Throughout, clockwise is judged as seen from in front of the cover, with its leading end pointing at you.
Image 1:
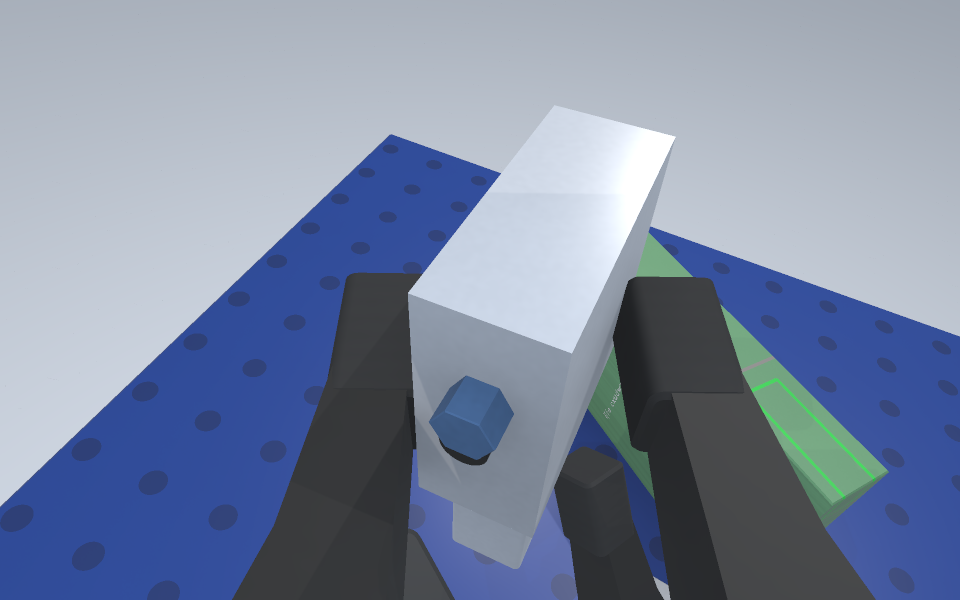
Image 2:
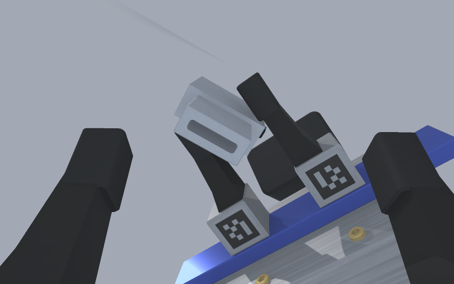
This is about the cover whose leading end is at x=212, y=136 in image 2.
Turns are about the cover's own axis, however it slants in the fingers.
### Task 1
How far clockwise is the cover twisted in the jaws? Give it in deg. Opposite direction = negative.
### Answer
-25
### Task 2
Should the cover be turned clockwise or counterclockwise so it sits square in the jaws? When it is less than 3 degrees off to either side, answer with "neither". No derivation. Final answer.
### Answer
Clockwise
